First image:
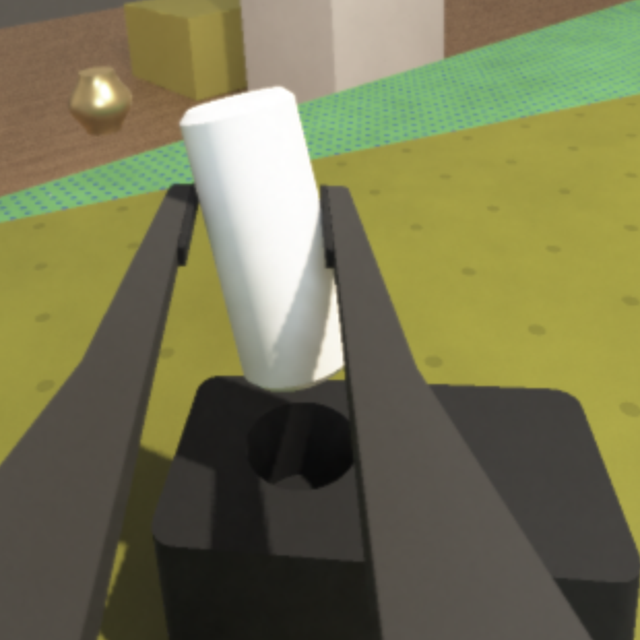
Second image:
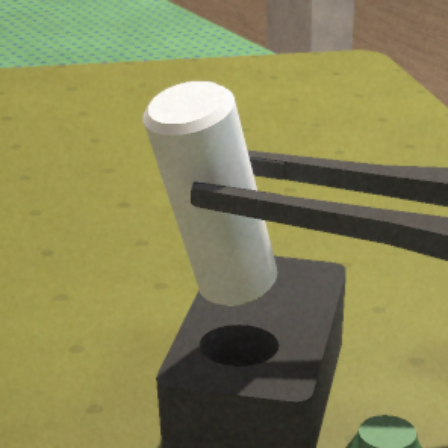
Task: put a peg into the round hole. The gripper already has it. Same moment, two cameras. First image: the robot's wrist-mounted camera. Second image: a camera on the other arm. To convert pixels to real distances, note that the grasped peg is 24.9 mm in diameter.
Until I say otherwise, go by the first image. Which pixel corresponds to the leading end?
(300, 364)
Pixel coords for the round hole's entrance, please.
(301, 443)
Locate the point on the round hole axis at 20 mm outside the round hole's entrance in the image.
(296, 368)
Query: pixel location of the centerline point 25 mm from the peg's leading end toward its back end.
(273, 255)
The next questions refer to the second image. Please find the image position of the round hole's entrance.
(239, 344)
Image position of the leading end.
(239, 283)
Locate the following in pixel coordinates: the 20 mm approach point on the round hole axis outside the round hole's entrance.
(238, 288)
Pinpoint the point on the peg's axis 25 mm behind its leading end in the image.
(219, 214)
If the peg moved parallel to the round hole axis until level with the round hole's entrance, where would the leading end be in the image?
(240, 343)
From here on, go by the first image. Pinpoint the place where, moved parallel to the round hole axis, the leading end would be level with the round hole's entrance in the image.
(305, 443)
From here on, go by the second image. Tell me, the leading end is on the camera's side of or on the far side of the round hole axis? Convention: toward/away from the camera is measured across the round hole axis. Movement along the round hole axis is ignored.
Far side
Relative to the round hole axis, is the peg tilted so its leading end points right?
Yes
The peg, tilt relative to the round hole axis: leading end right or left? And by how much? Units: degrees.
13° right
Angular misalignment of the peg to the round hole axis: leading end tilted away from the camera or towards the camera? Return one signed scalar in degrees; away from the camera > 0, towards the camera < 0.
9
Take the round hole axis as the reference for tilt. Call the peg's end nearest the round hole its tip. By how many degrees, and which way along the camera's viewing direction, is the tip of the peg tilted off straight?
9° away from the camera
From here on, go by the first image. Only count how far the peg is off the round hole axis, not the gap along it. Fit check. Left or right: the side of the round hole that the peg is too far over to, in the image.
Right
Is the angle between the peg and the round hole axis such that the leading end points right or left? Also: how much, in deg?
10° right
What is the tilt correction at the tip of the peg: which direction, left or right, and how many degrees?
Left, 10°
